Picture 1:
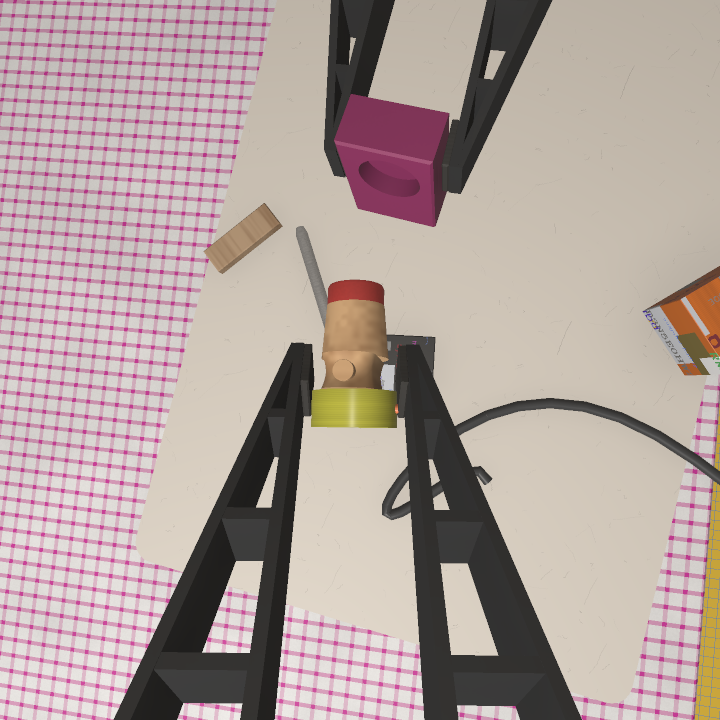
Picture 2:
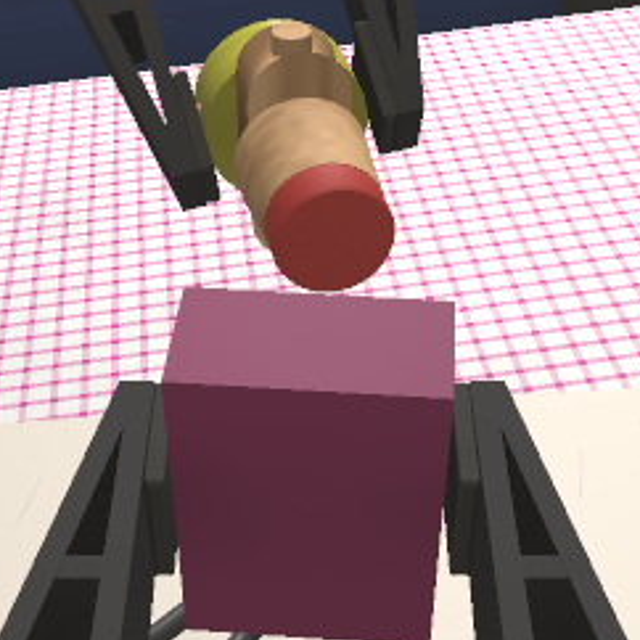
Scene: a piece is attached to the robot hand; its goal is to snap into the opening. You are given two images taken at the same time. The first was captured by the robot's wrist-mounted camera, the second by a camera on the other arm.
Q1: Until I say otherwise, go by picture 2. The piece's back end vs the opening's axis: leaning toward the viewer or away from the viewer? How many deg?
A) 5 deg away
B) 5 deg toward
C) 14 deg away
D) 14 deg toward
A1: A
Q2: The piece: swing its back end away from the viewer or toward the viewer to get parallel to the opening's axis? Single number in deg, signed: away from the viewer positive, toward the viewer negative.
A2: -5
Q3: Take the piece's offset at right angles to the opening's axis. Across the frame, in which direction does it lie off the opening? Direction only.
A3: right
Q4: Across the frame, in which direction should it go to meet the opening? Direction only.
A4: left
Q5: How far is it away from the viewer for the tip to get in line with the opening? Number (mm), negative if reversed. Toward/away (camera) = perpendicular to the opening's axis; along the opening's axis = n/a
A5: -5.4
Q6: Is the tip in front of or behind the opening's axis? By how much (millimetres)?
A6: Behind, 5.4 mm
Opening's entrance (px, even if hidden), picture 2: [312, 383]
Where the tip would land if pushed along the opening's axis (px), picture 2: [314, 417]
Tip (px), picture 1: [356, 287]
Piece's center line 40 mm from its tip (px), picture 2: [277, 103]
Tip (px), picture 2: [335, 242]
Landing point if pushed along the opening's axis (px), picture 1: [390, 188]
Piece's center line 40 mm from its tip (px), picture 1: [354, 417]
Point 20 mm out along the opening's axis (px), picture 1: [368, 238]
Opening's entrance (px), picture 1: [389, 179]
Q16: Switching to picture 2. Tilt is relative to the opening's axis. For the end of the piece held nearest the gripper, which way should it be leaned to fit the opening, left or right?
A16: right
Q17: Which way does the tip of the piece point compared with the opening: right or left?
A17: Right
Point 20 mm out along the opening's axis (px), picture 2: [326, 275]
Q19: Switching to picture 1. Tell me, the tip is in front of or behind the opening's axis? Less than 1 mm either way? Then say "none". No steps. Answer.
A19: Behind
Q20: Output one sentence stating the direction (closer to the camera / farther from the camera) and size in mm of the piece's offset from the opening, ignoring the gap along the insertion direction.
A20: The piece is 5.3 mm farther from the camera.
